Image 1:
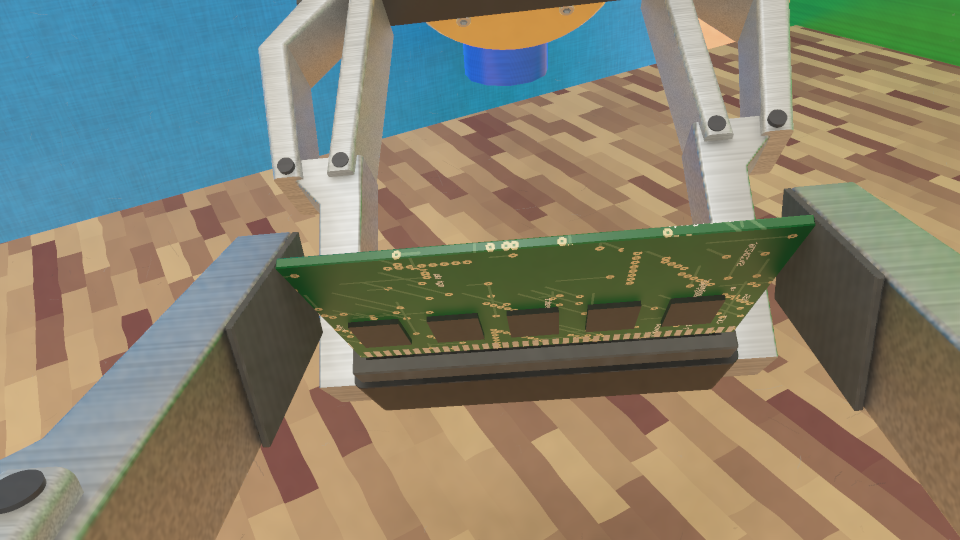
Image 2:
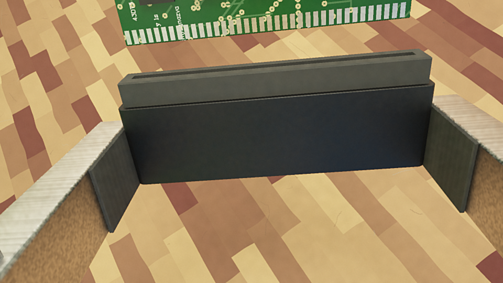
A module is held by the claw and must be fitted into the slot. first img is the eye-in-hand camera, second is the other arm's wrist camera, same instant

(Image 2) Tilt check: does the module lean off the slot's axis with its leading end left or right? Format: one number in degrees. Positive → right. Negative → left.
0

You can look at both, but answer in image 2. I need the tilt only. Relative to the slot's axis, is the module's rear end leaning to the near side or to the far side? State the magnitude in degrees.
0 degrees

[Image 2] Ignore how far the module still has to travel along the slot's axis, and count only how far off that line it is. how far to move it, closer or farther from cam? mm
closer, 2.6 mm

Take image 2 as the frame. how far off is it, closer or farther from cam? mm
farther, 2.6 mm
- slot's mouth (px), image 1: (539, 341)
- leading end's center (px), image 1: (543, 341)
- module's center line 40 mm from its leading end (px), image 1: (538, 264)
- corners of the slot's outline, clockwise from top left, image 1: (368, 347), (717, 322), (719, 335), (368, 360)
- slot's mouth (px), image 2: (269, 65)
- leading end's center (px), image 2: (264, 31)
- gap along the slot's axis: 8.5 mm
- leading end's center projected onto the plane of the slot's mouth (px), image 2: (266, 63)
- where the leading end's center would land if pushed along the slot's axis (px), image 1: (544, 353)

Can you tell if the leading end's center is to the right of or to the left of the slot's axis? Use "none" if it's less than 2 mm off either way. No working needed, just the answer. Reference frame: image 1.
none

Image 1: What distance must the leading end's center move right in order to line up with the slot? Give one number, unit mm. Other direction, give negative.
-0.8
